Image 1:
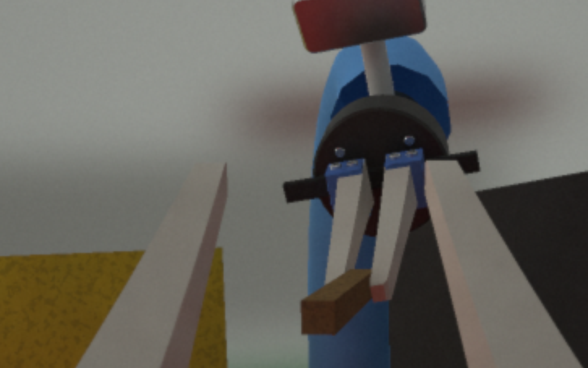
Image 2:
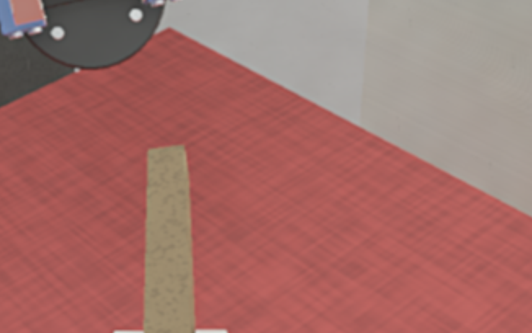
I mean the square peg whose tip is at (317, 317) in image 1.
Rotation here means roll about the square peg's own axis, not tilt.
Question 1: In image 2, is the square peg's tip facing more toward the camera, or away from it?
away
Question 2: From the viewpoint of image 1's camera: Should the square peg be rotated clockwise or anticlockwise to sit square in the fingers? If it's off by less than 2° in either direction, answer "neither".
anticlockwise
